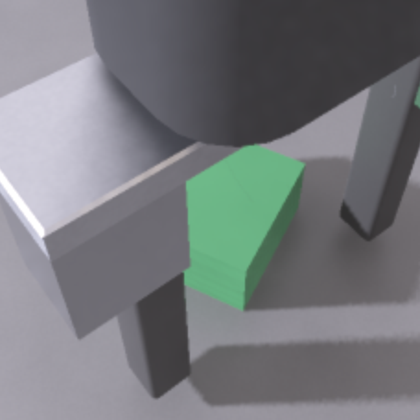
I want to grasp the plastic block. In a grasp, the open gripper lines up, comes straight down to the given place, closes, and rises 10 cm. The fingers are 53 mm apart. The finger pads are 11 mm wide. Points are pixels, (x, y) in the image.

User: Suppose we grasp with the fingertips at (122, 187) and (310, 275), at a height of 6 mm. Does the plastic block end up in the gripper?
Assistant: Yes.
